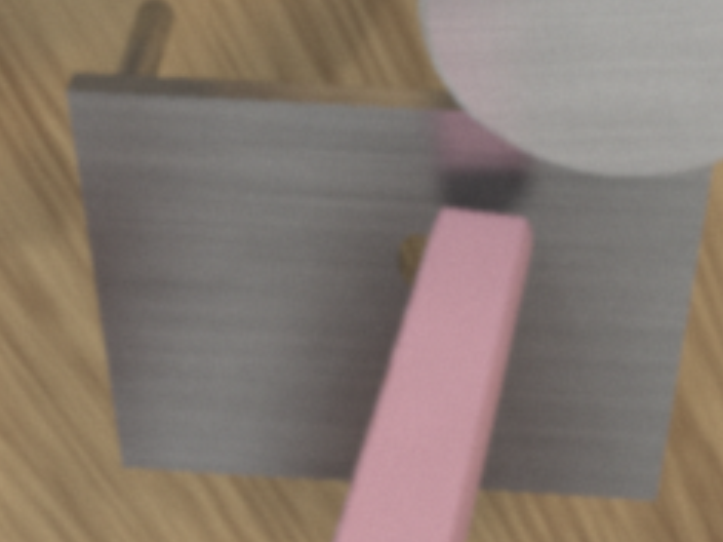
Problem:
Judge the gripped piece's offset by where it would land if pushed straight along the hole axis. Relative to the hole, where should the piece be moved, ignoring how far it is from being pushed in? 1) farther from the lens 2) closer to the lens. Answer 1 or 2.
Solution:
1
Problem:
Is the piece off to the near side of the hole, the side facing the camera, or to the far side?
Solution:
near
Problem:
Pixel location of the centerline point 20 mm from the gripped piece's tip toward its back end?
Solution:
(455, 338)
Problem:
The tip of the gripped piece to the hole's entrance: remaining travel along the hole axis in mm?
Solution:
5.1 mm
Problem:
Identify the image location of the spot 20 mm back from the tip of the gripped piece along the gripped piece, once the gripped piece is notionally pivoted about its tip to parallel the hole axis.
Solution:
(476, 355)
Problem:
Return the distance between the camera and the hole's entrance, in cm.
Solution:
20.5 cm
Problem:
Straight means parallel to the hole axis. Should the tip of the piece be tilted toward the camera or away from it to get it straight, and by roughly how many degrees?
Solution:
Toward the camera, 6°
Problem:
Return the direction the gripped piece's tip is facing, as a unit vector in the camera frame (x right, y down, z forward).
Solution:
[0.20, -0.55, 0.81]
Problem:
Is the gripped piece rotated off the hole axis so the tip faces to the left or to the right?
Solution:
Right
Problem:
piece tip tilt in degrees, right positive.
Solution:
7
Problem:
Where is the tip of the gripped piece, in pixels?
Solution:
(482, 237)
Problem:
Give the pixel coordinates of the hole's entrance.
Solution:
(451, 262)
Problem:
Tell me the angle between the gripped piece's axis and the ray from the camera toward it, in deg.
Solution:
35
